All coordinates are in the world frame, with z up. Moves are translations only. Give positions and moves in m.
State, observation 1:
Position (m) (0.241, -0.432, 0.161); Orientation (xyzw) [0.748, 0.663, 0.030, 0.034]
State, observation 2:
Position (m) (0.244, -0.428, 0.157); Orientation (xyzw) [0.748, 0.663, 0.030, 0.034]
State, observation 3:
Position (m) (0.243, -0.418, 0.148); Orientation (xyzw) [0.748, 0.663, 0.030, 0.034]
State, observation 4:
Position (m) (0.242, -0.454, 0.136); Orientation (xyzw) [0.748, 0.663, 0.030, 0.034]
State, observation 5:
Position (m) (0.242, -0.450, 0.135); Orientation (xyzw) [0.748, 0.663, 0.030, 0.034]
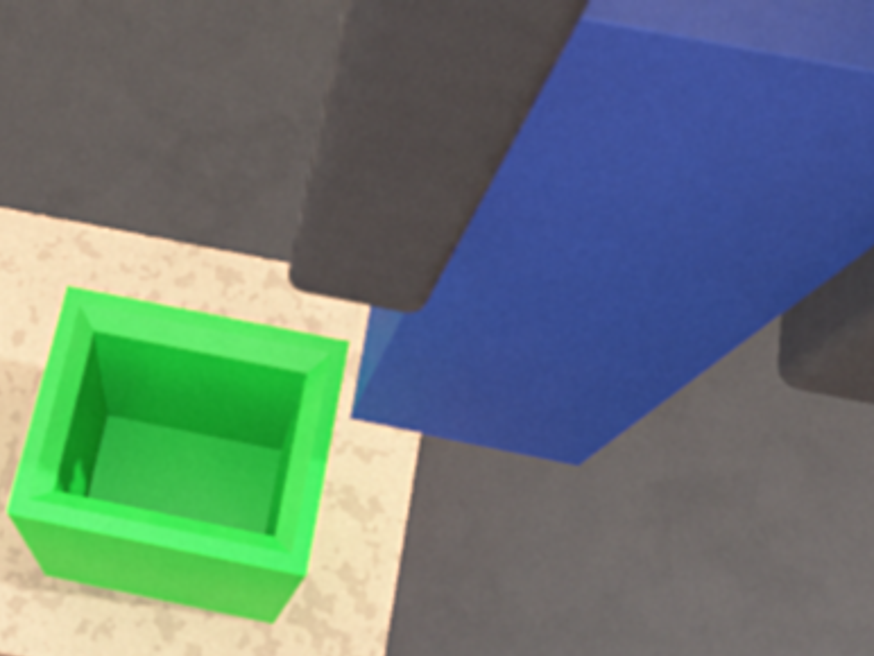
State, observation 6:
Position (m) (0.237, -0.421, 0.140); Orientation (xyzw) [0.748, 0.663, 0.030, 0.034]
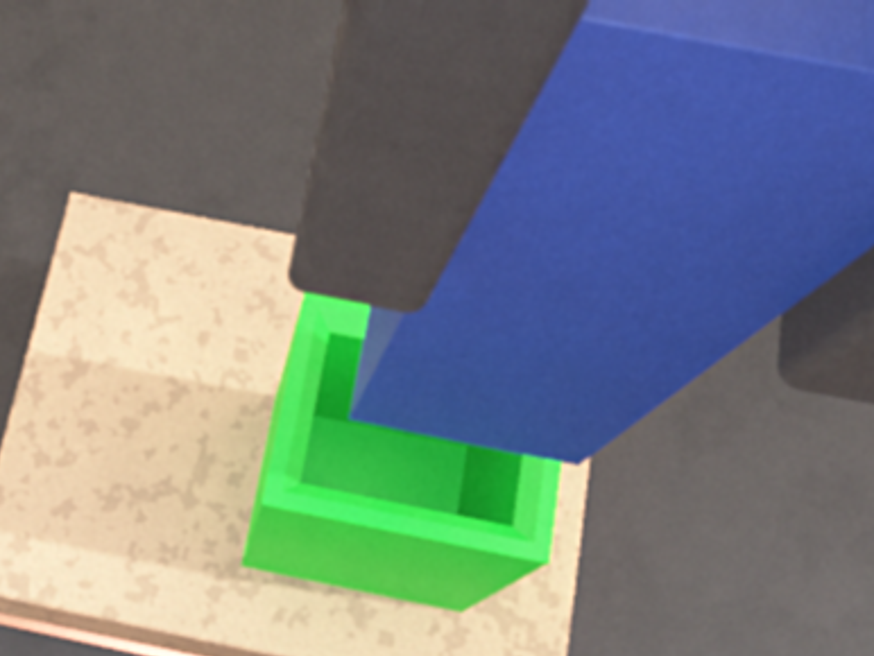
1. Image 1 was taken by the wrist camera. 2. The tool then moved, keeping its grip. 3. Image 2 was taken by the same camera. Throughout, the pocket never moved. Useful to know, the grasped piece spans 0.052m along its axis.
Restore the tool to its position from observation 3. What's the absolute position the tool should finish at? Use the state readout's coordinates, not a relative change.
(0.243, -0.418, 0.148)
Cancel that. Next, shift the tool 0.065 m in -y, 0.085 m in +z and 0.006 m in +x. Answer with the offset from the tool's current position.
(0.006, -0.065, 0.085)
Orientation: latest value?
[0.748, 0.663, 0.030, 0.034]
